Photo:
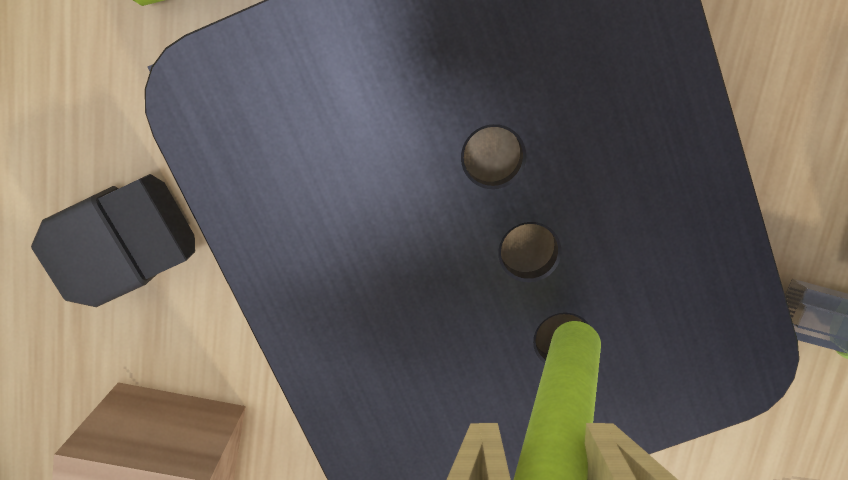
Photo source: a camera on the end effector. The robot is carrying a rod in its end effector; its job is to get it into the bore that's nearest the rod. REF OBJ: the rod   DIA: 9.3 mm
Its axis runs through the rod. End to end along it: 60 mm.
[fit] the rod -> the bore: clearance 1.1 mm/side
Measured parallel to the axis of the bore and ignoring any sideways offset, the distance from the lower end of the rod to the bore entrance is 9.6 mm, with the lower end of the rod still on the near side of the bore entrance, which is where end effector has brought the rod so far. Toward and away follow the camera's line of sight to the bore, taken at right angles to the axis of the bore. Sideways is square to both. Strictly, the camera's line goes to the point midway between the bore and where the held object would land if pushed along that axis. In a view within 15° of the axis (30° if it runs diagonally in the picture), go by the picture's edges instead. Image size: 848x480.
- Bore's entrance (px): [563, 341]
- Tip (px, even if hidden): [576, 341]
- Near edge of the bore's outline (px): [552, 318]
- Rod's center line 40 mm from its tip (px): [556, 450]
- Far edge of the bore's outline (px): [574, 363]
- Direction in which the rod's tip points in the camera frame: [0.27, -0.25, 0.93]
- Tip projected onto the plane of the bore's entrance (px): [567, 322]
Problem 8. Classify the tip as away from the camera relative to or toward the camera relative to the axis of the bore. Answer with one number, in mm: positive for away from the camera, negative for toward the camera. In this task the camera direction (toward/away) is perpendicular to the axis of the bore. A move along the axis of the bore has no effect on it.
-4
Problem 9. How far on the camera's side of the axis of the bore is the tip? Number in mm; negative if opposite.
4
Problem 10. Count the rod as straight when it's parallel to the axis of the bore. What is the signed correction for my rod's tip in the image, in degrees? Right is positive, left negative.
-14°
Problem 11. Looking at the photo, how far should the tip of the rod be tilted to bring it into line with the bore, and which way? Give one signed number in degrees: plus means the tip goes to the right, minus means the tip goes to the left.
-14°
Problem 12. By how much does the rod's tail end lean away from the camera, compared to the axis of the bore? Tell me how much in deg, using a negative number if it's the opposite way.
-8
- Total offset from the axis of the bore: 4 mm
